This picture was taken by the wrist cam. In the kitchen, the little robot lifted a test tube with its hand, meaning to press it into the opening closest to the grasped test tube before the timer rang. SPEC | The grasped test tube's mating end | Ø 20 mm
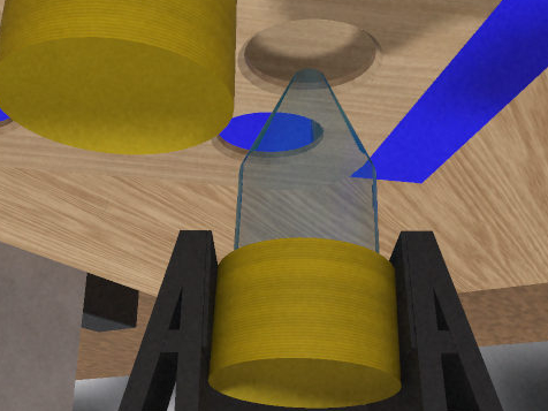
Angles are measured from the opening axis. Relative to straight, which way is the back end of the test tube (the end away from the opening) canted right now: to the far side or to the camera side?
Camera side

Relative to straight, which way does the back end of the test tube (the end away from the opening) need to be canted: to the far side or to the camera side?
Far side

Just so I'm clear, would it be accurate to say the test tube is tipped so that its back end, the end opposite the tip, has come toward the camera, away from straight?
Yes

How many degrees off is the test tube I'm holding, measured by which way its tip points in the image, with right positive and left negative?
2°

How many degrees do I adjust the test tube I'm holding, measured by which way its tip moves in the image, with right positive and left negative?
-2°

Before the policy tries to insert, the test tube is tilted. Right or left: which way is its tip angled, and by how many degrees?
Right, 2 degrees
